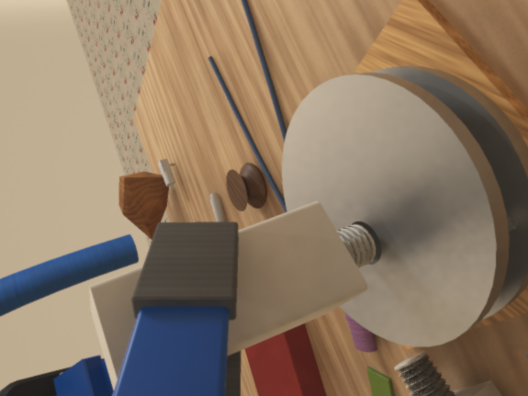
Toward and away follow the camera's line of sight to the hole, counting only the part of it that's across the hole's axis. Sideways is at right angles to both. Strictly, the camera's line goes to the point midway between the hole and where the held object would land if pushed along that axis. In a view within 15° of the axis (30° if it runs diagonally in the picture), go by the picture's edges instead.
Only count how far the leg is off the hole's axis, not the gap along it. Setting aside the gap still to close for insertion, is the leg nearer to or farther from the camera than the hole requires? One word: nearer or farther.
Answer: nearer

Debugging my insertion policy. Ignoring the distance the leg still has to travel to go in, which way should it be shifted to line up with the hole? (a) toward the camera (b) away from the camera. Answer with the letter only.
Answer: b

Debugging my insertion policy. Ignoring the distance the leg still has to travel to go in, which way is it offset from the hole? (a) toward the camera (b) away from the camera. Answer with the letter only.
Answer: a
